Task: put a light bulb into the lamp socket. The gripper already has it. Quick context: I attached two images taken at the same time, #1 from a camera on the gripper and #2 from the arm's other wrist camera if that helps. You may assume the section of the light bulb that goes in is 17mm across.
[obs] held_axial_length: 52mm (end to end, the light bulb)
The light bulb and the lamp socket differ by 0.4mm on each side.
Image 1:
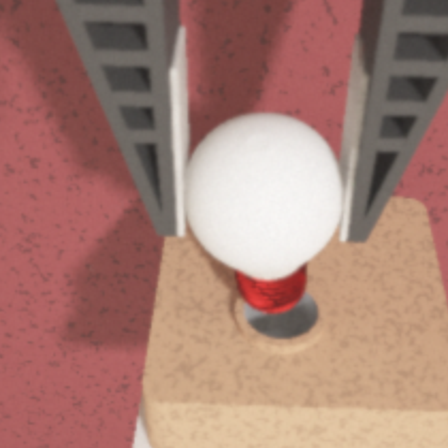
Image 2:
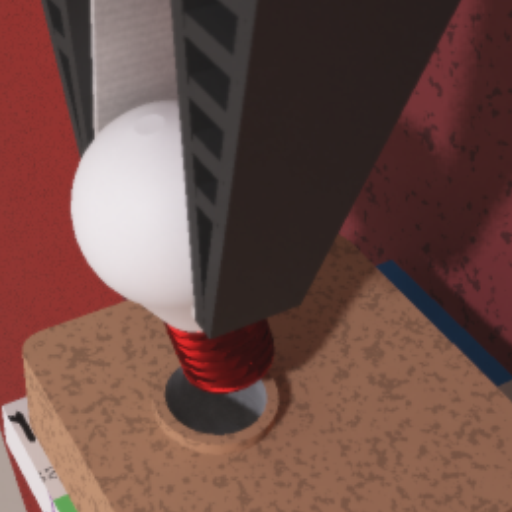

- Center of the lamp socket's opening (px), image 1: (281, 310)
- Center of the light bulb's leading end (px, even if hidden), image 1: (272, 283)
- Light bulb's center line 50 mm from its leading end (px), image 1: (259, 150)
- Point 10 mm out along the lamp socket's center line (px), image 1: (283, 280)
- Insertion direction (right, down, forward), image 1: [-0.03, 0.76, 0.65]
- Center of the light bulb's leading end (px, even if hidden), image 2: (228, 357)
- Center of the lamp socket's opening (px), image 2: (215, 394)
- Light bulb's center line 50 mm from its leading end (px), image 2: (153, 136)
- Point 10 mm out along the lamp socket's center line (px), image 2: (218, 354)
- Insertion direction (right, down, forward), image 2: [-0.03, 0.76, 0.65]
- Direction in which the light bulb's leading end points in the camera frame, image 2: [0.25, 0.70, 0.67]
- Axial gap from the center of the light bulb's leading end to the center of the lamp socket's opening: 5.3 mm
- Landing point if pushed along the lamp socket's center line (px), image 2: (227, 377)
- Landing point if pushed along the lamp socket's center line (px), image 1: (271, 298)
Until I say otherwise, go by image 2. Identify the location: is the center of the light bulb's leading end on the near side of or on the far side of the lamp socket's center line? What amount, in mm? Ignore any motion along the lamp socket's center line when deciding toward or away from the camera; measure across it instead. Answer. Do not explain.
Far side, 4.1 mm
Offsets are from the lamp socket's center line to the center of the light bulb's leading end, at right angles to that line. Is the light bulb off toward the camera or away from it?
away
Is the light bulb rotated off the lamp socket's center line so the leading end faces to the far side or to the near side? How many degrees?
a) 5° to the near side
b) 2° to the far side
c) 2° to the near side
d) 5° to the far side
d
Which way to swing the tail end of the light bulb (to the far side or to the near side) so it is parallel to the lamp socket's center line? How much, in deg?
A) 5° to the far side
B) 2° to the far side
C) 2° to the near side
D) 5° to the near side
A
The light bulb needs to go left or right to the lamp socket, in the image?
Left
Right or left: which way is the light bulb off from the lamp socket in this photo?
It's off to the right.
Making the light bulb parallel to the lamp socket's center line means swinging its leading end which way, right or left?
Left
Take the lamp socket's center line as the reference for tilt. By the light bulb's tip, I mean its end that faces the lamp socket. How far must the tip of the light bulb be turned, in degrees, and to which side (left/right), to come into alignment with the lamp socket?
16 degrees, left
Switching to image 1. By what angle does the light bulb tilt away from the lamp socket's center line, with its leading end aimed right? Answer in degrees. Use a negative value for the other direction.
+4
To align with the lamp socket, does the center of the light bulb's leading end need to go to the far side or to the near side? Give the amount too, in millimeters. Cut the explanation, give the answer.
Near side, 3.6 mm
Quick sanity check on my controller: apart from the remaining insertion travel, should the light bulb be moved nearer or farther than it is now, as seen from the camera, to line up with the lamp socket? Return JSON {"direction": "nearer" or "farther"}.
{"direction": "nearer"}
